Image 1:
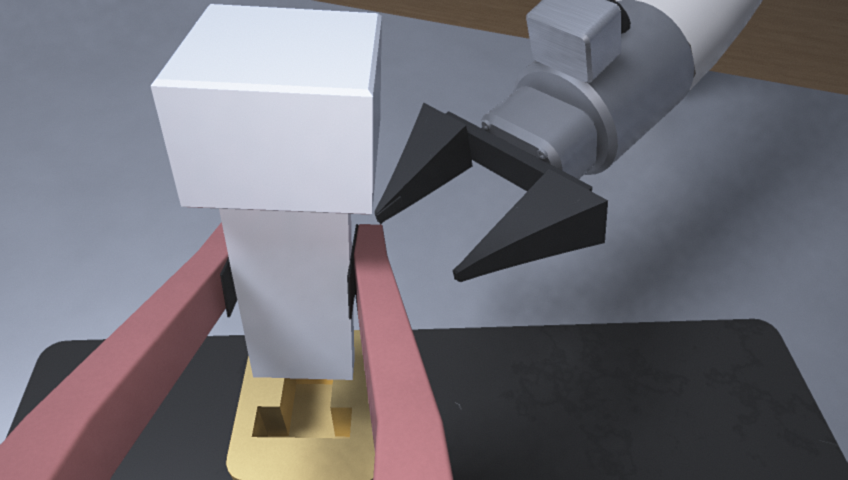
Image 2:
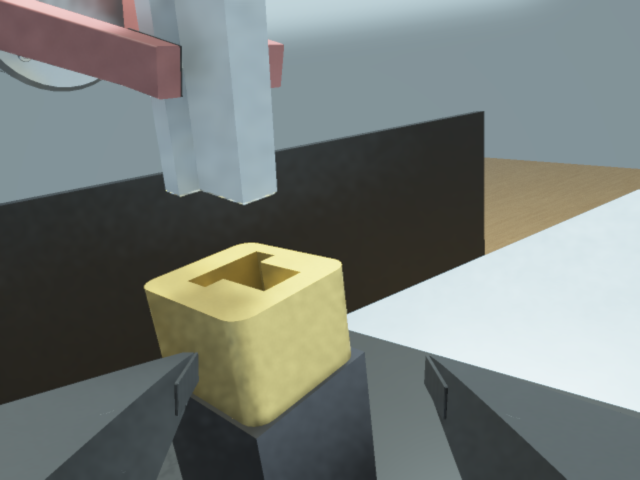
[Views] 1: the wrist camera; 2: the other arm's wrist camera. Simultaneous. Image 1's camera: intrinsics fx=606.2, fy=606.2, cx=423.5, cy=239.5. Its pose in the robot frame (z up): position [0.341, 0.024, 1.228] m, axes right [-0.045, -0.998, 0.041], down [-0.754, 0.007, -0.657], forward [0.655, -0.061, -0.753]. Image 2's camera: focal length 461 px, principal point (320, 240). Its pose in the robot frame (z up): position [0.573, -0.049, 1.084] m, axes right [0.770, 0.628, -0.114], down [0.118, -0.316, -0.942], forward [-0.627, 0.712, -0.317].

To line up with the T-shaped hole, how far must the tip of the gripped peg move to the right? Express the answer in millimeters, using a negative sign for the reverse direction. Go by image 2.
2

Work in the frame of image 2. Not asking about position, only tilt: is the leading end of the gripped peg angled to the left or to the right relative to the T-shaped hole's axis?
Left

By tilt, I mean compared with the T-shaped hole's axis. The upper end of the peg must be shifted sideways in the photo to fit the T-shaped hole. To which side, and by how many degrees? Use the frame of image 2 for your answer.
Left, 4°

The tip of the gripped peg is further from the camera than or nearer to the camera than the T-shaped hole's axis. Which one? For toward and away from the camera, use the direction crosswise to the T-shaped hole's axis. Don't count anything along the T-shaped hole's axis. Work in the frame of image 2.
Nearer

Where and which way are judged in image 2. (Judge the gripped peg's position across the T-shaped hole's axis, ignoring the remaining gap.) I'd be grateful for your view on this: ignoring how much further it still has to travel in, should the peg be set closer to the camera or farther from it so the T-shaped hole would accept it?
farther

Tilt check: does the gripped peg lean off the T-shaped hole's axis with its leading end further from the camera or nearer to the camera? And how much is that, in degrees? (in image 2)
Further, 7°

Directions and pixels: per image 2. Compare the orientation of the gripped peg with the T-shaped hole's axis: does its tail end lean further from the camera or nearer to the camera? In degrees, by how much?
Nearer, 7°
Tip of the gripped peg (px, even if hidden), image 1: (309, 342)
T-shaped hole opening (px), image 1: (306, 392)
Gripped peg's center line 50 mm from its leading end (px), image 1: (298, 224)
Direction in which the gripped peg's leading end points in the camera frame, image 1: [-0.06, 0.76, 0.65]
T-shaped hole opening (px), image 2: (251, 272)
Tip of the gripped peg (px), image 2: (230, 190)
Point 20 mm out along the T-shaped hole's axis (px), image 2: (242, 221)
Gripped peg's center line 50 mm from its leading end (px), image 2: (213, 29)
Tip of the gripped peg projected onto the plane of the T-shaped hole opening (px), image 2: (246, 277)
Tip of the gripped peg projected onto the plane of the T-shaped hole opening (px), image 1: (318, 388)

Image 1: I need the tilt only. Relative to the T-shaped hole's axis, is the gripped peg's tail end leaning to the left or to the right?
Right

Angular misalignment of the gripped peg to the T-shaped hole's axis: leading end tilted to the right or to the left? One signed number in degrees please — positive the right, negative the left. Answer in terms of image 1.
-3
